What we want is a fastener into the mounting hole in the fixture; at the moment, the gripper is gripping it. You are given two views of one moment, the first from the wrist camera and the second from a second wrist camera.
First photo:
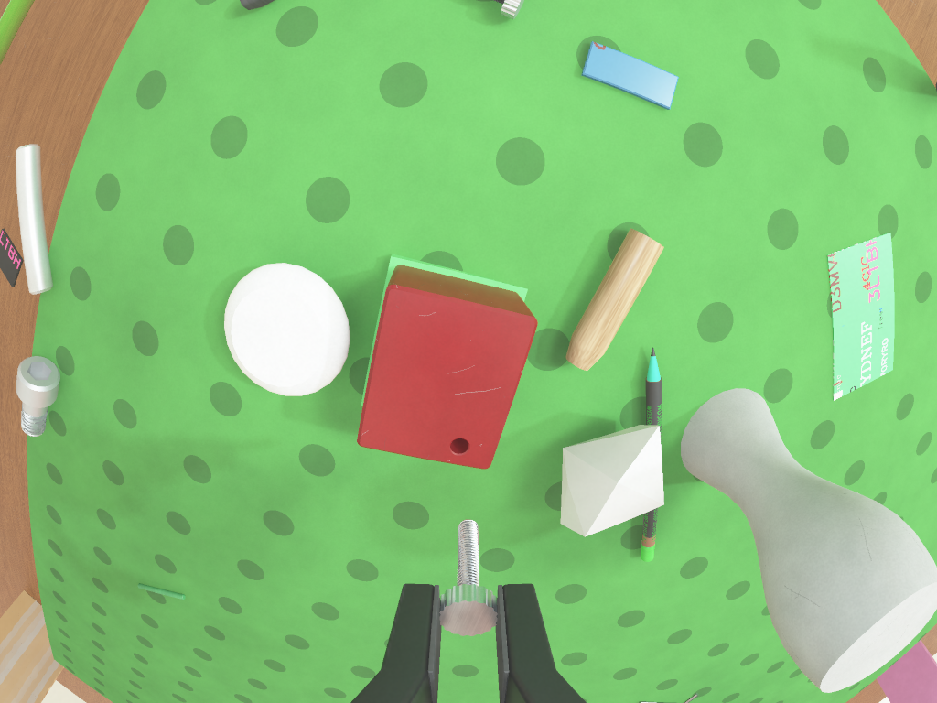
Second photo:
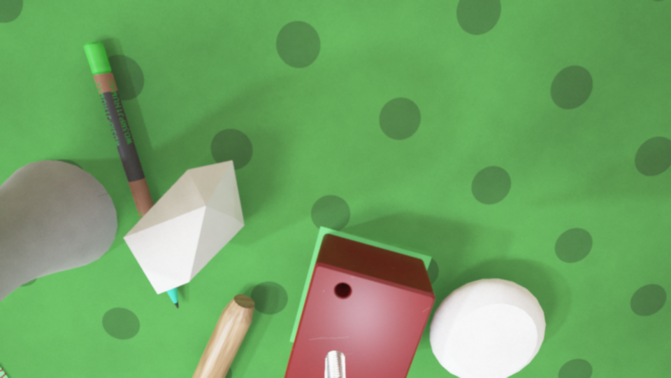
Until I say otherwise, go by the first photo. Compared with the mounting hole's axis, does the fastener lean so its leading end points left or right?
Right
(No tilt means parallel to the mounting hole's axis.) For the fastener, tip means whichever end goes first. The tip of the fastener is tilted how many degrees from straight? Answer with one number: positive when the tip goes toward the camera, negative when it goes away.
-4°
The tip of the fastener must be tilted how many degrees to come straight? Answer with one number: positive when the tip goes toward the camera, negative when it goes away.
+4°
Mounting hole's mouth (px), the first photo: (459, 446)
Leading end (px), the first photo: (468, 526)
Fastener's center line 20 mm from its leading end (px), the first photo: (468, 572)
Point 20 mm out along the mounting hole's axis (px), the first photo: (463, 478)
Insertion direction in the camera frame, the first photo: [-0.08, -0.36, 0.93]
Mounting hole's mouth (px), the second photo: (342, 290)
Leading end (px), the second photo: (335, 357)
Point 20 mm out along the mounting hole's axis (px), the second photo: (339, 316)
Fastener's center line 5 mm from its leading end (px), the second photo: (335, 368)
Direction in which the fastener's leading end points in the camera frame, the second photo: [0.00, -0.31, 0.95]
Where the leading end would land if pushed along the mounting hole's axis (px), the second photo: (343, 290)
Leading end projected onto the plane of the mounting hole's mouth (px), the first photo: (459, 446)
